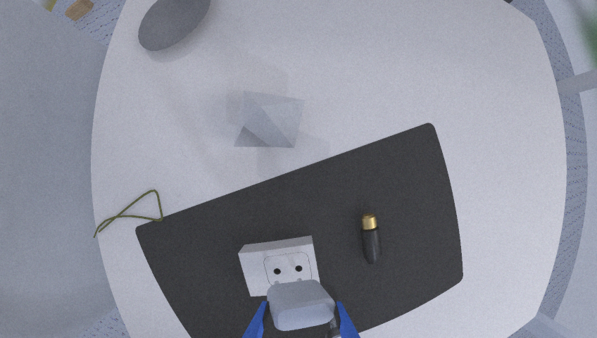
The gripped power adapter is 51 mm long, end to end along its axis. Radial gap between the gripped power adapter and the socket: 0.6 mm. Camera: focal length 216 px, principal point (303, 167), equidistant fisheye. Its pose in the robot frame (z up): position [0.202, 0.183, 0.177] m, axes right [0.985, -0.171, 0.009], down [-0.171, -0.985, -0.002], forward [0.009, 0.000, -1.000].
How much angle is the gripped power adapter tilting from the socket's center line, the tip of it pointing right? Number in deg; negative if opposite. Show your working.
Tip at (287, 281)
50 mm back along its center line: (306, 316)
If it were straight, that would be at (283, 319)
The difference has a component of 22.3 px right
At about 1.62 px/mm, that's 22.3 / 1.62 = 13.8 mm
Its rear end leans asin(13.8 / 50) = 16° that way, so its tip points left
Final answer: -16
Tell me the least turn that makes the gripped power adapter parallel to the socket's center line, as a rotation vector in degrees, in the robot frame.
[-2, -16, 0]
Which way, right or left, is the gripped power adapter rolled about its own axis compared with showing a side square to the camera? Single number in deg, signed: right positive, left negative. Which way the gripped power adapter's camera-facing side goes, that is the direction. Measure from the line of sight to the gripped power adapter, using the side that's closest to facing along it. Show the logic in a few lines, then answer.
Across its tip, its midline runs from (273, 282) to (301, 279)
Square to the camera, that would run from (275, 287) to (300, 275)
So it's rolled about 21° right
Final answer: 21
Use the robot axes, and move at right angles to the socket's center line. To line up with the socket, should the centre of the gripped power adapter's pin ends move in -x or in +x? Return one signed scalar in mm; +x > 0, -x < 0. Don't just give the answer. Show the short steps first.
Move right ≈ -1.2 mm, along [0.96, -0.29, 0.00]
Move away from the camera ≈ -4.8 mm, along [-0.29, -0.96, 0.00]
x: -1.2 × 0.96 + -4.8 × -0.29 = 0.2 mm
Final answer: 0.2
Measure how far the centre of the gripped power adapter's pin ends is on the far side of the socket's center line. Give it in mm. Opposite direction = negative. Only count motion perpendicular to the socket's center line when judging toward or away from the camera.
4.8
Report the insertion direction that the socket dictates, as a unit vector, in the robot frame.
[0.00, 0.00, -1.00]
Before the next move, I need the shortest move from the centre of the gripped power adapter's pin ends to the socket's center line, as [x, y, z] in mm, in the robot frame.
[0.3, 4.9, 0.0]
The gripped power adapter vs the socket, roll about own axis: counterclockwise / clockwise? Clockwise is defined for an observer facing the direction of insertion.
clockwise
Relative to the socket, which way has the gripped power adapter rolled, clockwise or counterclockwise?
clockwise
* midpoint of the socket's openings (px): (287, 270)
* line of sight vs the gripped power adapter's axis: 31°
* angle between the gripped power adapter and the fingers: 17°
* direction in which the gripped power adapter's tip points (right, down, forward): [-0.29, 0.02, 0.96]
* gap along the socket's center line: 11.6 mm
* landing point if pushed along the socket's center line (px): (288, 274)
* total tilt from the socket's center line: 16°
